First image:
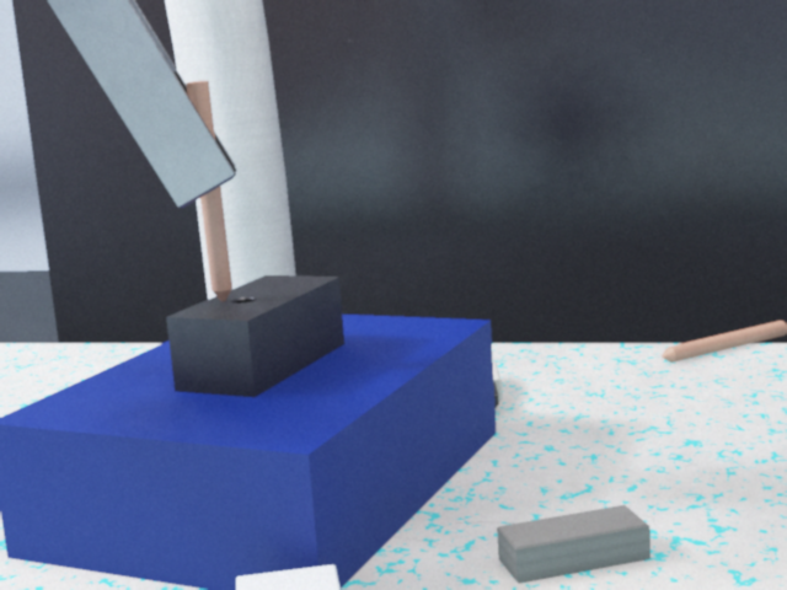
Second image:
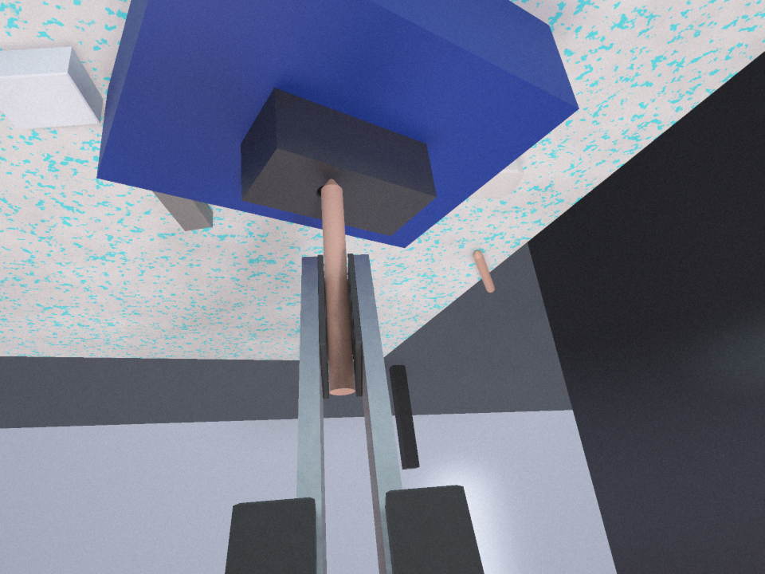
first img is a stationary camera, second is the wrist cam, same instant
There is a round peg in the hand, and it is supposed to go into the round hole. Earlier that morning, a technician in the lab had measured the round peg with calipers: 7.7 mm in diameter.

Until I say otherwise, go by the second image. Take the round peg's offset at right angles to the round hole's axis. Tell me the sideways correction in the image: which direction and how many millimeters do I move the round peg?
Left, 1.4 mm
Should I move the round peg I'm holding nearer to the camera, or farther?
I should move it farther.
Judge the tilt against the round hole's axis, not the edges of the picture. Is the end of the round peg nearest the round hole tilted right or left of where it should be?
right
